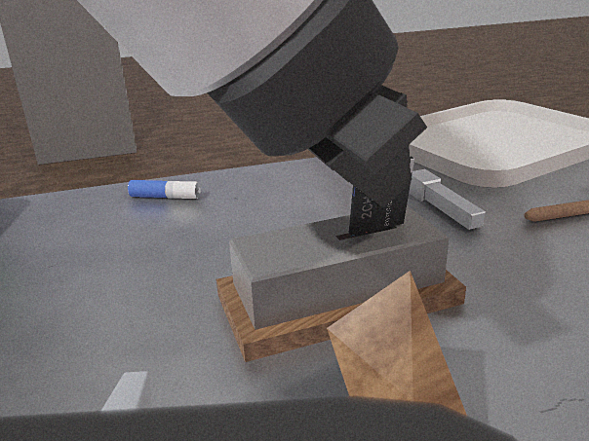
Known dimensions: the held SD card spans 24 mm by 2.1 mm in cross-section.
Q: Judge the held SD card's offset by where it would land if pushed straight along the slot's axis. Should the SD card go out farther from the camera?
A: No
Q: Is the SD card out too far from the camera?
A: Yes
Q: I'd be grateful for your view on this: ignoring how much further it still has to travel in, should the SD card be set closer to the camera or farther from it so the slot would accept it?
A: closer
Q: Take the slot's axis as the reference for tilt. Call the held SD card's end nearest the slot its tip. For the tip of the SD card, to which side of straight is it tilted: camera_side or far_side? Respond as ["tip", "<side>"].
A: ["tip", "far_side"]
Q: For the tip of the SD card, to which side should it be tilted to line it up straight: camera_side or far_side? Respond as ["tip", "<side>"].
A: ["tip", "camera_side"]
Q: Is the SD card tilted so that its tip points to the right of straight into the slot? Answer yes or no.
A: no
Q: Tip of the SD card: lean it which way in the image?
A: Right
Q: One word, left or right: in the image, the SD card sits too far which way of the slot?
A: right
